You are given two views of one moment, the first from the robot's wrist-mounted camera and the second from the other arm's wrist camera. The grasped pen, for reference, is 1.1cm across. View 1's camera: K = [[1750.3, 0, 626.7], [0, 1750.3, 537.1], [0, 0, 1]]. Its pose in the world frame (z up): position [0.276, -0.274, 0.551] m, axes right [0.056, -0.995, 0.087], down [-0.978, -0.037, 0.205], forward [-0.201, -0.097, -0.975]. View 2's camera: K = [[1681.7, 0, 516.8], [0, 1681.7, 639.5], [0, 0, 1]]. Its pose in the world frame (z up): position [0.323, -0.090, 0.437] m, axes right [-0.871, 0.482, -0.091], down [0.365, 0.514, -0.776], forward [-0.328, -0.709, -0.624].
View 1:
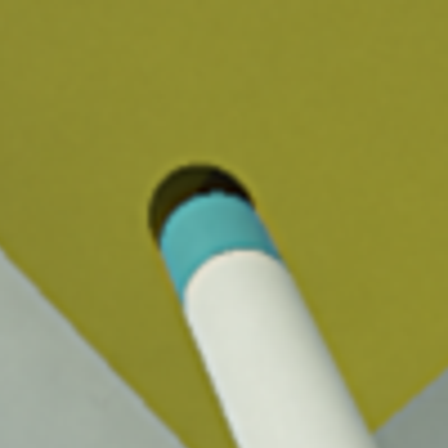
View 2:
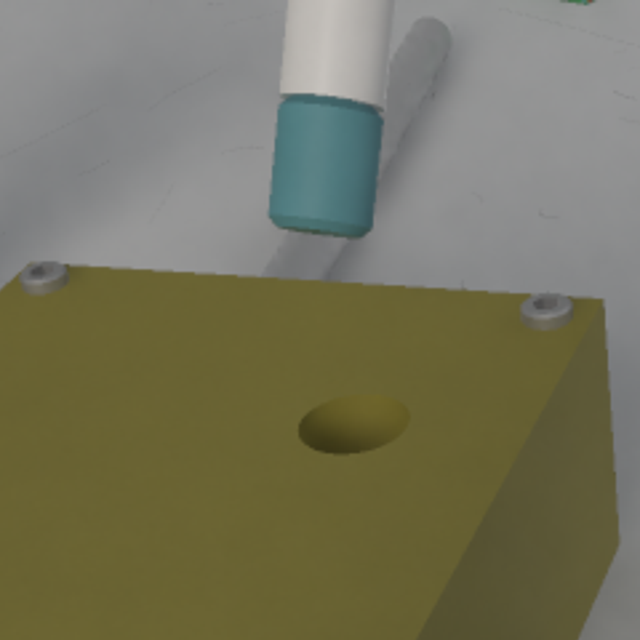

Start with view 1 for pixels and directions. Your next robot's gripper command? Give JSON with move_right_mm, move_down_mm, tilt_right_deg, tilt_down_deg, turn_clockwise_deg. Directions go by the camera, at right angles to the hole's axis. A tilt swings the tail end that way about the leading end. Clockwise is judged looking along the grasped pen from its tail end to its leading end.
{"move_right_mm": -4.0, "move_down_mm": -1.6, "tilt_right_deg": -18, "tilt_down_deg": -25, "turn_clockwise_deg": 0}
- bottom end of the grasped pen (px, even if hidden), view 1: [212, 238]
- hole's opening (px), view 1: [202, 218]
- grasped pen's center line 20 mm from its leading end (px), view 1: [256, 334]
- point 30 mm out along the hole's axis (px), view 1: [157, 226]
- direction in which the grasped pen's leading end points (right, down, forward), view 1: [-0.38, -0.59, 0.71]
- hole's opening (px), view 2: [354, 423]
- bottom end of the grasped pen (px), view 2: [319, 232]
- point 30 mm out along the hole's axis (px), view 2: [308, 165]
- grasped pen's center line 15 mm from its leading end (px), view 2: [333, 84]
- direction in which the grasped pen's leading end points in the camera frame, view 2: [-0.12, 0.98, 0.16]
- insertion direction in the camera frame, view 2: [0.09, 0.78, 0.62]
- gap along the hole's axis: 20.8 mm
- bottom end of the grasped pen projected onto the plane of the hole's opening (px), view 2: [349, 404]
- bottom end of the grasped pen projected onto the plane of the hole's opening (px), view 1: [238, 231]
